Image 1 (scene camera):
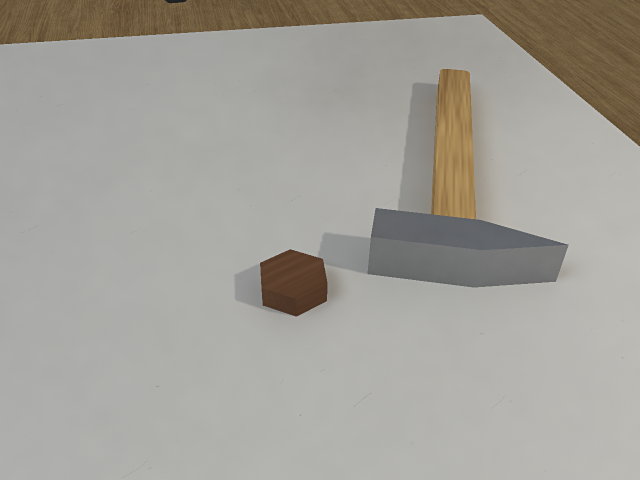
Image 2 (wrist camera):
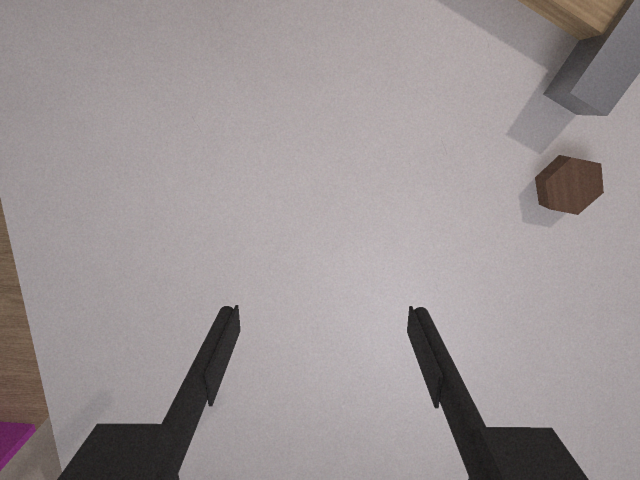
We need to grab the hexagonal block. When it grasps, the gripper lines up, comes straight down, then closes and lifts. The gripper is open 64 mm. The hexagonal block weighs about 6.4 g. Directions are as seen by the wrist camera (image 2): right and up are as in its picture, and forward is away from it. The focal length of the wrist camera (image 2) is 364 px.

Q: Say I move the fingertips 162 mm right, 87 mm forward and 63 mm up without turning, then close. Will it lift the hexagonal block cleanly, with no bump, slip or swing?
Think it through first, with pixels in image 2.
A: Open fingertips: (530, 186) and (634, 186)
Their height above the table: 5 mm
Way in: clear.
The fingers overlap it by 7 mm from their tips.
Width at the pads: 35 mm
Once gripped, the pads press on it head-on.
Weight: about 6.4 g
Center of mass: (568, 184), 1 mm horizontally from the middle of where it's gripped
The pads can hold that.
Answer: Yes.

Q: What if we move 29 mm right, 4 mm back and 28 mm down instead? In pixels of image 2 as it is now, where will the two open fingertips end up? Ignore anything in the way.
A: (315, 395) and (488, 396)

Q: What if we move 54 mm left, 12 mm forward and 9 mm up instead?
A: (114, 290) and (268, 291)
